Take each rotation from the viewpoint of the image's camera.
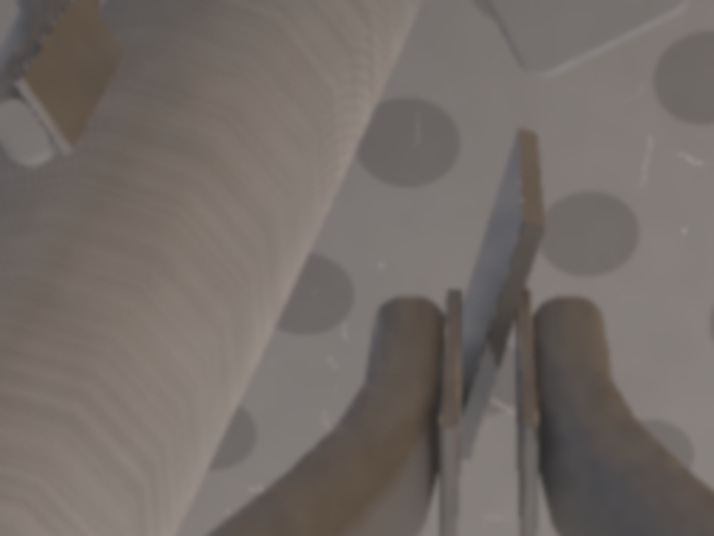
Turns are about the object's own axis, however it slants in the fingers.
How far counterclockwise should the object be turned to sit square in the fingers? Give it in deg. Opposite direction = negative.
17

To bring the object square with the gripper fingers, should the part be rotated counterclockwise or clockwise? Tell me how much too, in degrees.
counterclockwise, 17°
